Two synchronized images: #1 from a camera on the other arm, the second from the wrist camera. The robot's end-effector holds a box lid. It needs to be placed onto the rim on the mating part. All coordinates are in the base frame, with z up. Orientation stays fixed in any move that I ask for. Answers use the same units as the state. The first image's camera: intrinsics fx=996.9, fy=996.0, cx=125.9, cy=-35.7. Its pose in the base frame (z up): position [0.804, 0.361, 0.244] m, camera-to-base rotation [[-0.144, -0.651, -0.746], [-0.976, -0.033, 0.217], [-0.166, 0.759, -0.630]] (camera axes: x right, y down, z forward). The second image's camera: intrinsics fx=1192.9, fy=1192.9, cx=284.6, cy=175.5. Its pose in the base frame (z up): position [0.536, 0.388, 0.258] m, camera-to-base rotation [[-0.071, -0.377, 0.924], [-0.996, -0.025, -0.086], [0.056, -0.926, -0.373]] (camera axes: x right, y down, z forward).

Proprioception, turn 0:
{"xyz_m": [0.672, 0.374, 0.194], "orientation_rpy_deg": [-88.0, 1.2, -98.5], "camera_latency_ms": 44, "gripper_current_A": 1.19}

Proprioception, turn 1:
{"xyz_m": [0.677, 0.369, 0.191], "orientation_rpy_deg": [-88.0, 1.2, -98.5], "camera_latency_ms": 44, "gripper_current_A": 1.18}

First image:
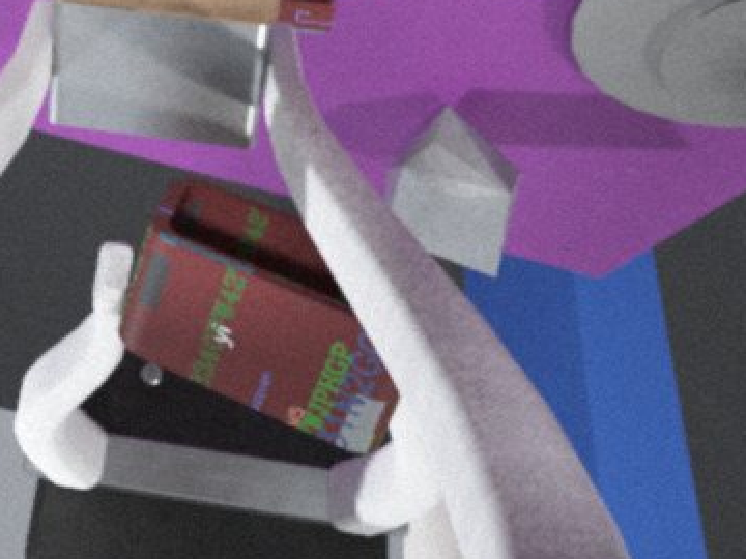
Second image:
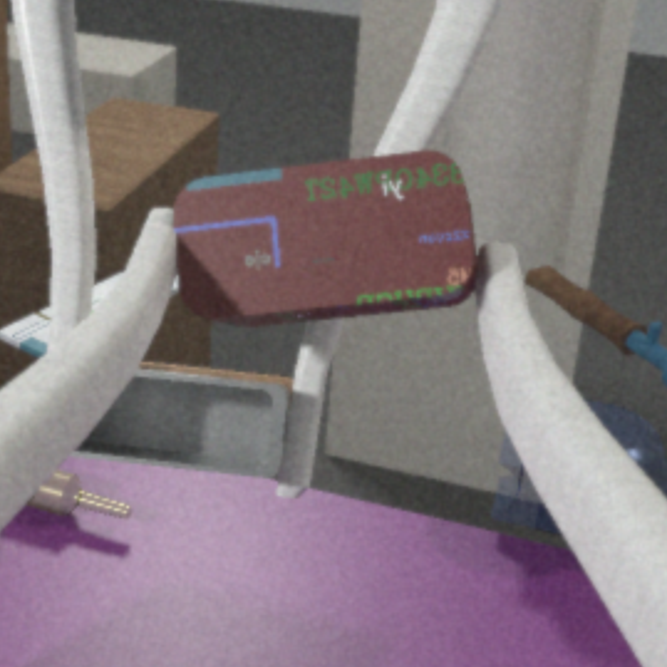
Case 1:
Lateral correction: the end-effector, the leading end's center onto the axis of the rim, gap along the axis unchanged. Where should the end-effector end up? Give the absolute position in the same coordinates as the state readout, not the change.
[0.668, 0.392, 0.170]
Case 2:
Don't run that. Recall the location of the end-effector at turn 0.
[0.672, 0.374, 0.194]
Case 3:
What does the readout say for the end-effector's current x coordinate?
0.677 m
